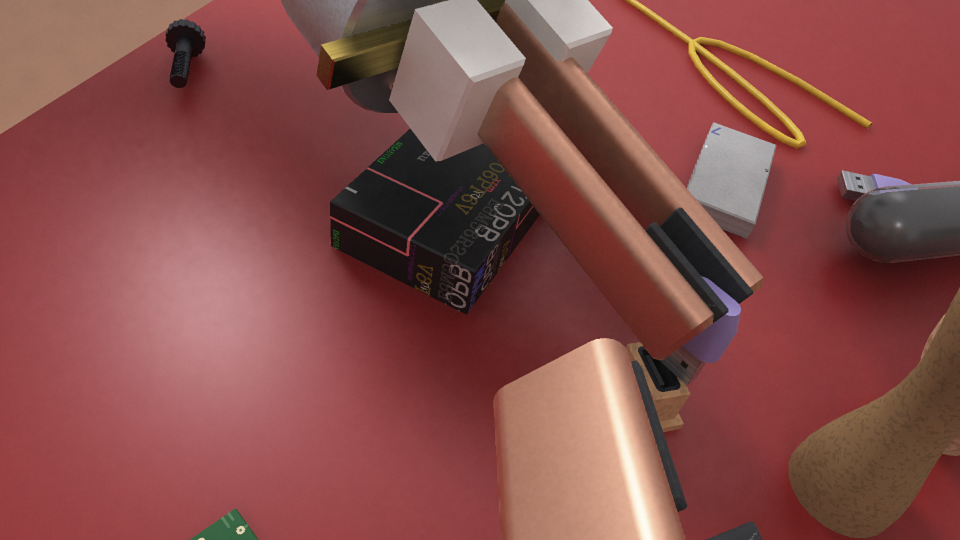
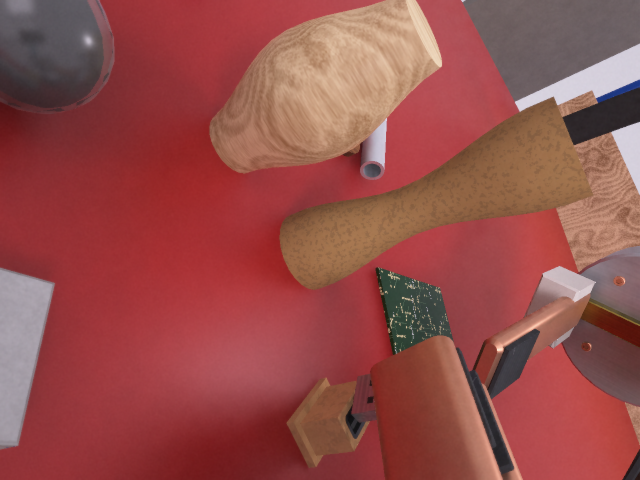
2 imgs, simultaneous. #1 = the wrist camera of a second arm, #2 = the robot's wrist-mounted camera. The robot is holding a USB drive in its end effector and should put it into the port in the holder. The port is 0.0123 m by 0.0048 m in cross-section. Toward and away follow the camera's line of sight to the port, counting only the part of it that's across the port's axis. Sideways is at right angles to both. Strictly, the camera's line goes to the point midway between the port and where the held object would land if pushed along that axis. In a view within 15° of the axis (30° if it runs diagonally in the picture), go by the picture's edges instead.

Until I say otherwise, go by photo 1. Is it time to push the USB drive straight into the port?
No. Roll the USB drive 25° clockwise, as seen from its rear end. Move the USB drive 3 mm left and 2 mm towards the camera. Then guide it straight in.
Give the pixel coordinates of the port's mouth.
(658, 367)
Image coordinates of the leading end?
(674, 366)
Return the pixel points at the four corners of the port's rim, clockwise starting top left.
(641, 350), (657, 347), (676, 385), (660, 388)
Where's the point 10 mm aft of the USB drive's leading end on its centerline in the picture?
(687, 343)
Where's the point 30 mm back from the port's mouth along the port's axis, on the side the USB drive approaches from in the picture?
(699, 295)
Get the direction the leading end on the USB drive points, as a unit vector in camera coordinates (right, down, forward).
[-0.13, 0.67, 0.73]
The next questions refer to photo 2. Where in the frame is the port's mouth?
(359, 413)
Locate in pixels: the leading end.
(358, 398)
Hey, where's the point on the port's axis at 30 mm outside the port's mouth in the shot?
(461, 396)
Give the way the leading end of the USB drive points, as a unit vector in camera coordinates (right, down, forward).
[-0.80, 0.32, 0.50]
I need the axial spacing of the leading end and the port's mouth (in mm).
1
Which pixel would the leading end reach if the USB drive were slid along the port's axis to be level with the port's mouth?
(354, 399)
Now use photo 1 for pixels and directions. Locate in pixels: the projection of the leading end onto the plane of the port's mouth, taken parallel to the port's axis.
(673, 368)
